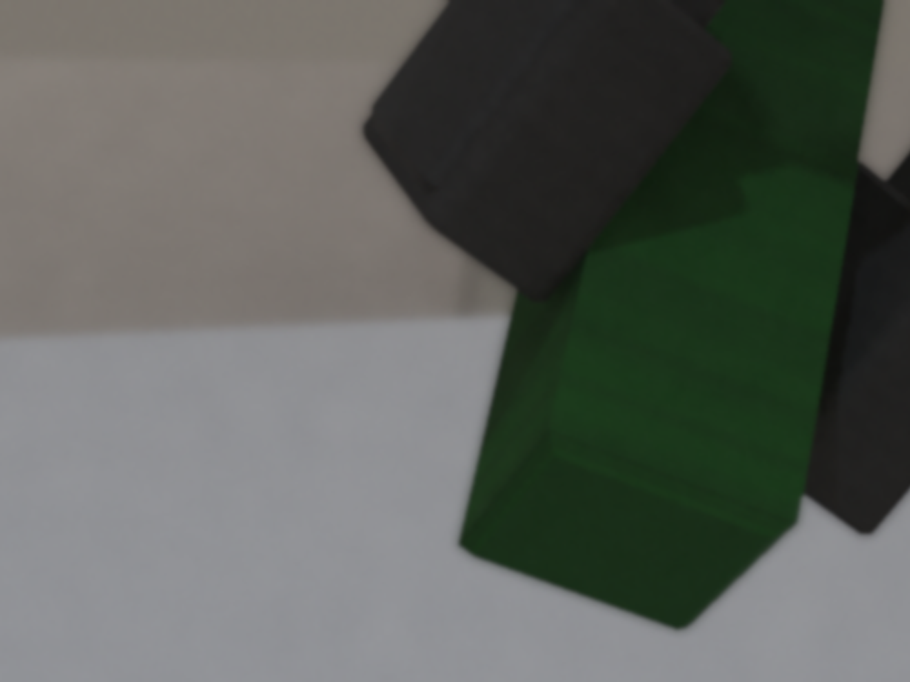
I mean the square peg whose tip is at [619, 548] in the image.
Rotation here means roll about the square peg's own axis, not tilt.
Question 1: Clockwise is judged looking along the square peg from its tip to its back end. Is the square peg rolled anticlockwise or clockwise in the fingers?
anticlockwise
